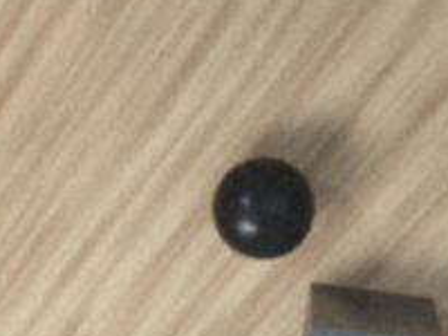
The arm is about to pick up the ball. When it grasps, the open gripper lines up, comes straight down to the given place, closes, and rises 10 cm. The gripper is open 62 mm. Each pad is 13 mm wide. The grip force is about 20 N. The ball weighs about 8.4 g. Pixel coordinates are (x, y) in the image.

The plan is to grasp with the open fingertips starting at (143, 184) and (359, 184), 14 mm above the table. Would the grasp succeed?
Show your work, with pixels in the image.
Way in: clear.
The fingers overlap it by 16 mm from their tips.
Width at the pads: 30 mm
Once gripped, the pads press on it head-on.
Weight: about 8.4 g
Center of mass: (263, 208), 7 mm horizontally from the middle of where it's gripped
The pads can hold that.
Answer: Yes.
